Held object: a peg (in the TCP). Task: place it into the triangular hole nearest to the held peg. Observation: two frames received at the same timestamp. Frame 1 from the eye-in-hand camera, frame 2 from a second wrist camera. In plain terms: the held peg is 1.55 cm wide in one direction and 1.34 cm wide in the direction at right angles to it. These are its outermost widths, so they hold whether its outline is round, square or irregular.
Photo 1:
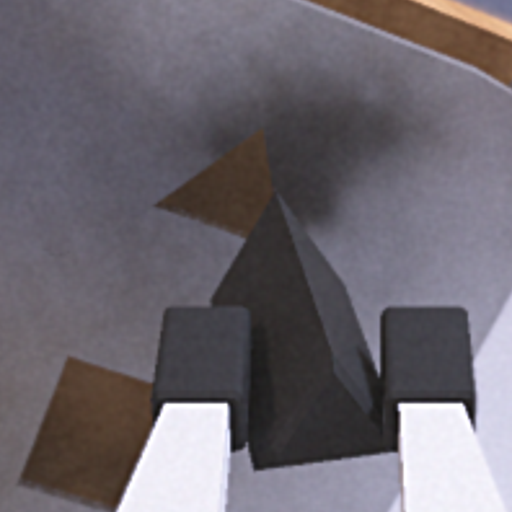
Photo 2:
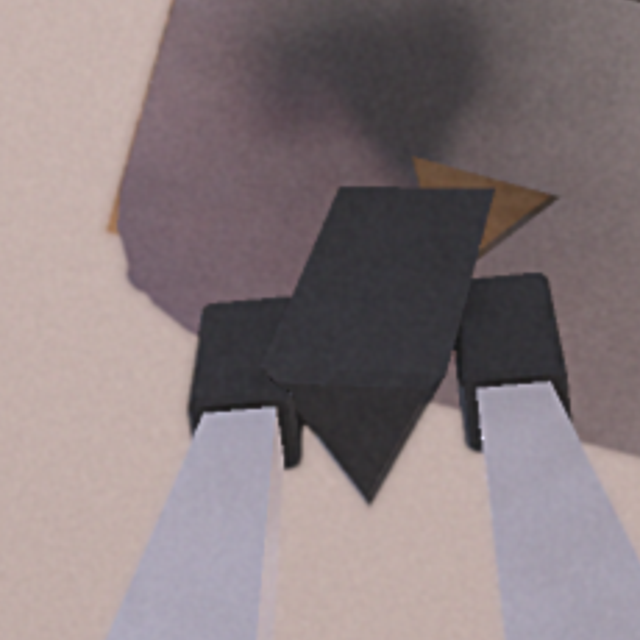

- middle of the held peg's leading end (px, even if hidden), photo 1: (275, 254)
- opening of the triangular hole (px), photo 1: (232, 196)
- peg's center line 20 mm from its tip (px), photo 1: (310, 361)
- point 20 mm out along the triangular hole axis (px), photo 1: (227, 285)
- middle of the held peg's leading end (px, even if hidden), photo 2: (422, 223)
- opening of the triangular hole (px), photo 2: (472, 213)
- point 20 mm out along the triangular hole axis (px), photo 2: (481, 337)
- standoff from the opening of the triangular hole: 6.8 mm
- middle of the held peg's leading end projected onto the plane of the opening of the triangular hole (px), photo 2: (421, 185)
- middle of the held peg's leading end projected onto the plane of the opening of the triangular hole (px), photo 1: (276, 225)
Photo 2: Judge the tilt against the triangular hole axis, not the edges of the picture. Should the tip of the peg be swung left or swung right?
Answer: It should be swung left.
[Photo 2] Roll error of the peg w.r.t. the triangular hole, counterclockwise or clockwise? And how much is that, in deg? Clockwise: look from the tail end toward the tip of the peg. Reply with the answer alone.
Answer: 23 deg counterclockwise
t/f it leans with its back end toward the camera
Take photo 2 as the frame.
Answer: true
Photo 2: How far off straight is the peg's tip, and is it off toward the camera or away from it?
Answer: 3°, away from the camera
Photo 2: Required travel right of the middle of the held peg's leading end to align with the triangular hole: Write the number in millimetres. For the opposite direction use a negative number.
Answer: +5.0
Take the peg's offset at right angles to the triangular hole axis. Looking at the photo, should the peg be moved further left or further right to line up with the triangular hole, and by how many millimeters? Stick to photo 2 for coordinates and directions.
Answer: Further right, 5.0 mm
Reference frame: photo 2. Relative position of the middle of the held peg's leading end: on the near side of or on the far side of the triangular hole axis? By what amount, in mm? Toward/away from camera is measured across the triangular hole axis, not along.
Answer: 3.6 mm to the near side
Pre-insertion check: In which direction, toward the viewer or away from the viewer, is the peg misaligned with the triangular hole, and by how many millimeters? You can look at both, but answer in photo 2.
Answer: Toward the viewer, 3.6 mm
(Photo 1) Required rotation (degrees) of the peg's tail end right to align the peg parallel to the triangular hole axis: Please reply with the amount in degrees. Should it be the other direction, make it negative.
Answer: -11
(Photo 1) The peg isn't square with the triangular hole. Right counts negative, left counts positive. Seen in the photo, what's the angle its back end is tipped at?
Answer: -11°
